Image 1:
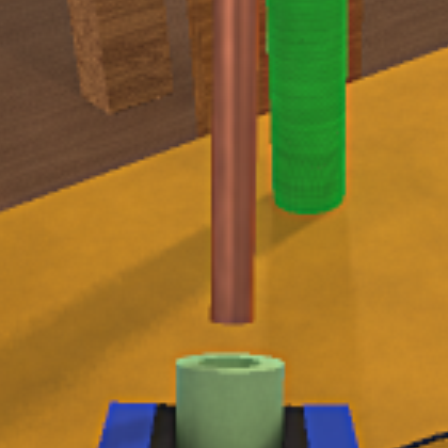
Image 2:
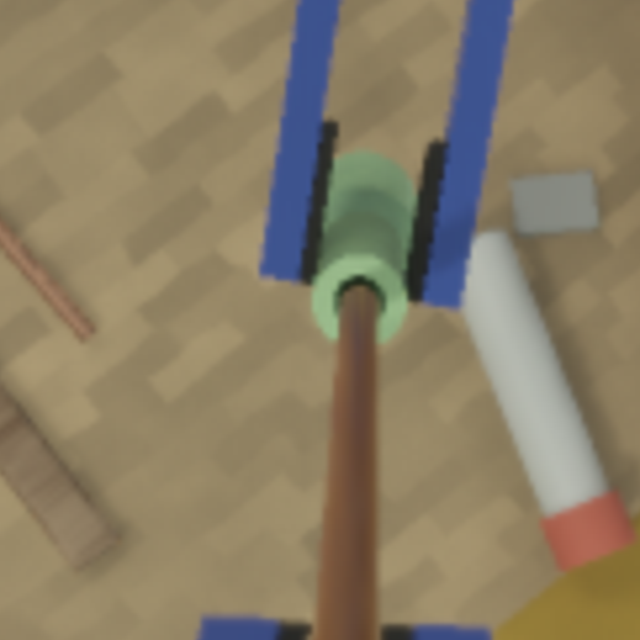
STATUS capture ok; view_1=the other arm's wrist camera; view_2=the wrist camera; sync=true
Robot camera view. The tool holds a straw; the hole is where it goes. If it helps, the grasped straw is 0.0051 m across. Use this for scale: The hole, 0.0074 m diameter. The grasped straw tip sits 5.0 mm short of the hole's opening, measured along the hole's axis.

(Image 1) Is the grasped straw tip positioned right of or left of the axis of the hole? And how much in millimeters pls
Right, 0.2 mm
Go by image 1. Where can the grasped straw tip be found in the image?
(232, 321)
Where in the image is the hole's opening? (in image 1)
(230, 362)
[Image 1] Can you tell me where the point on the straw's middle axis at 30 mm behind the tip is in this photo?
(235, 50)
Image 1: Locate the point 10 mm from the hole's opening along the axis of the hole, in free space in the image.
(231, 277)
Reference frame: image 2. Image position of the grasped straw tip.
(359, 305)
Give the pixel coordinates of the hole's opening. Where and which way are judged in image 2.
(359, 302)
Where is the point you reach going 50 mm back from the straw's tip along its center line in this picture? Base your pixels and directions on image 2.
(354, 415)
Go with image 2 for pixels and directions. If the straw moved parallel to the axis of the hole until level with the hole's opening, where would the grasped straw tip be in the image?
(359, 296)
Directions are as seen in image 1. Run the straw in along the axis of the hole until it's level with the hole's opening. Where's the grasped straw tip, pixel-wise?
(231, 363)
